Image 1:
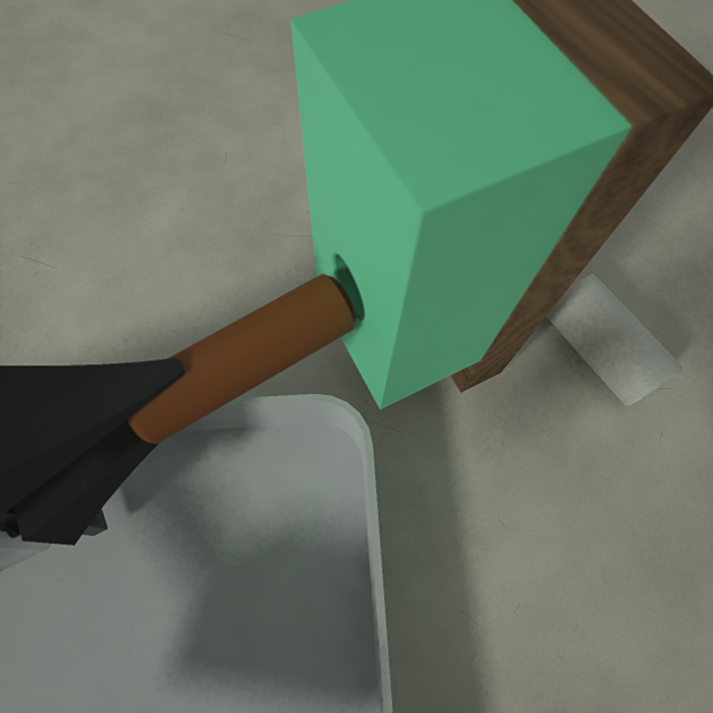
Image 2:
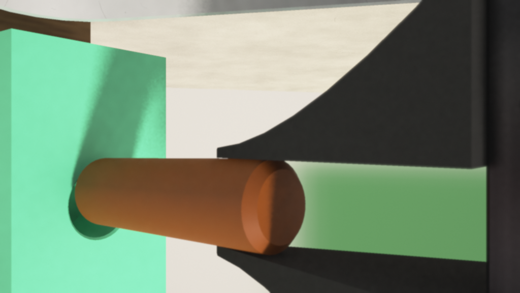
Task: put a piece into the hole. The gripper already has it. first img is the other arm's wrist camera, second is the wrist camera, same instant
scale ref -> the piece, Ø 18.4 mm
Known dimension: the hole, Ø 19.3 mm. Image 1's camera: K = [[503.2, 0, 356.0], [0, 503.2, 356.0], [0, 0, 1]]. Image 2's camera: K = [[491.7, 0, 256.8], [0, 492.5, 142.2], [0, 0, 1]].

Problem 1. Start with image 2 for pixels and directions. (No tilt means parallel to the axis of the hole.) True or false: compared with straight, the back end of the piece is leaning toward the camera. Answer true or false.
true
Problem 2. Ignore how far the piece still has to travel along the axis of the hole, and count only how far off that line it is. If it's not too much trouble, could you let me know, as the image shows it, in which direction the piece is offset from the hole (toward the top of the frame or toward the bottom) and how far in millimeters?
Toward the top of the frame, 3.5 mm
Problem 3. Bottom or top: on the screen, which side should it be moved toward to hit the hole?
bottom
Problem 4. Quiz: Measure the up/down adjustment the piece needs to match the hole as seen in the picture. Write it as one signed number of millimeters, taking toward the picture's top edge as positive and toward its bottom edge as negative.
-3.5 mm
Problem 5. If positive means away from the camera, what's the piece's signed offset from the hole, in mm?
-1.5 mm
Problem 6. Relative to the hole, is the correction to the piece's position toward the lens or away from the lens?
Away from the lens
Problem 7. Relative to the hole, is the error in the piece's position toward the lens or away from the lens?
Toward the lens
